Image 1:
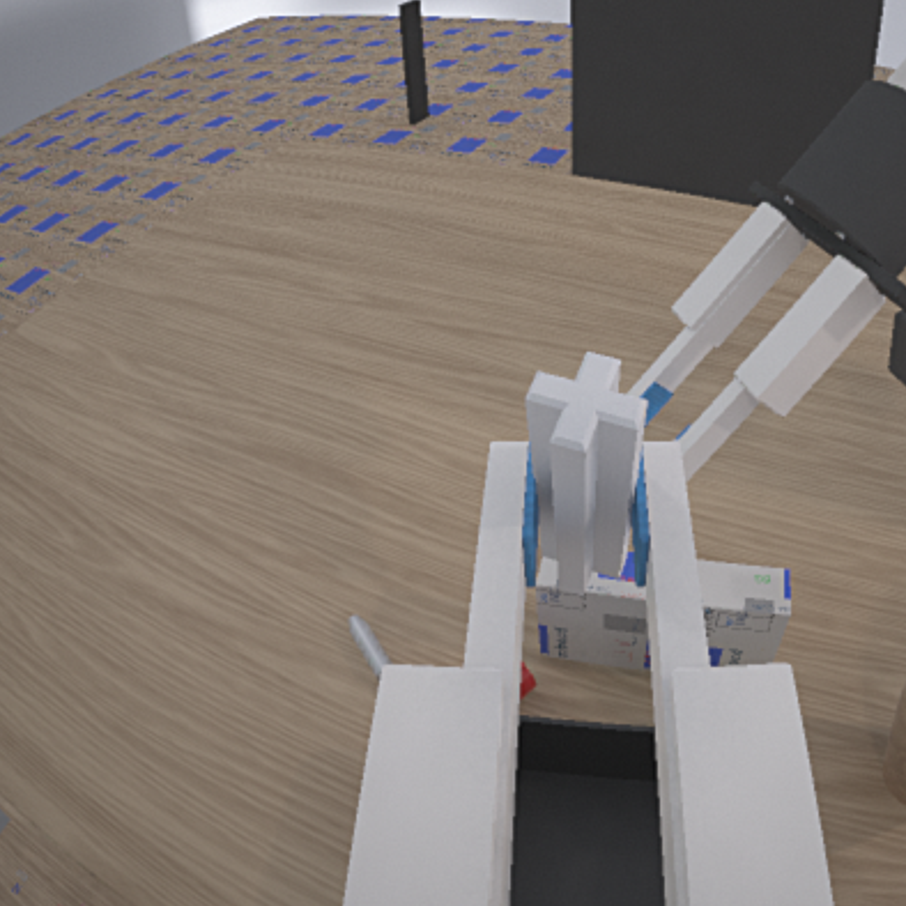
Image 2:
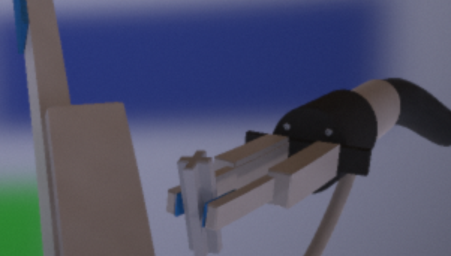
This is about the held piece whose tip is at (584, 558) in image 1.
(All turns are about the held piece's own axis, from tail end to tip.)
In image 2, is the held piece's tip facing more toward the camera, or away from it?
Toward
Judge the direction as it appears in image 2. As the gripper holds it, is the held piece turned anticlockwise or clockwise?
Anticlockwise
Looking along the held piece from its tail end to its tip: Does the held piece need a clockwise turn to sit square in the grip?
No
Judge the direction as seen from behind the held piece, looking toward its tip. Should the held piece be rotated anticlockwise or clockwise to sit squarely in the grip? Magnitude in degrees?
Anticlockwise, 18°
